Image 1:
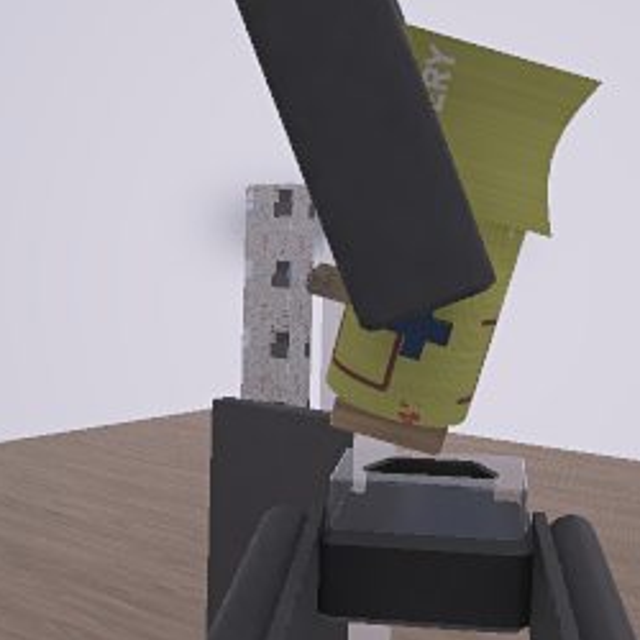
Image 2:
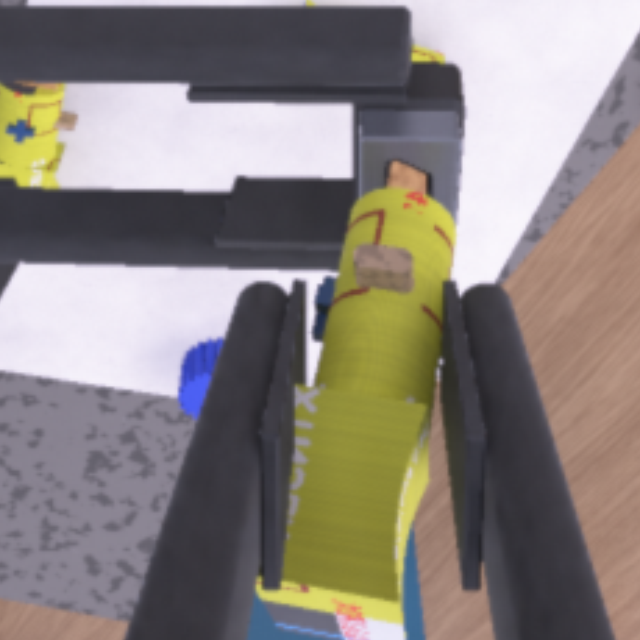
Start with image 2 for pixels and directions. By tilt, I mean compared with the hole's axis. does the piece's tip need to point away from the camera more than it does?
yes
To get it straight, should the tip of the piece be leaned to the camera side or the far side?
Lean it 14° to the far side.
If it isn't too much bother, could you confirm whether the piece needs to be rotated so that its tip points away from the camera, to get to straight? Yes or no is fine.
Yes
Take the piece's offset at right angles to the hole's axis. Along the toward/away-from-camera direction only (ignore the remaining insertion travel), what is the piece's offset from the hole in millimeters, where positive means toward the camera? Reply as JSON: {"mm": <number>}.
{"mm": 8.0}
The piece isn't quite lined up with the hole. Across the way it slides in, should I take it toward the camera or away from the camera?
away
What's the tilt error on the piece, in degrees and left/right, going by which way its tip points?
10° right
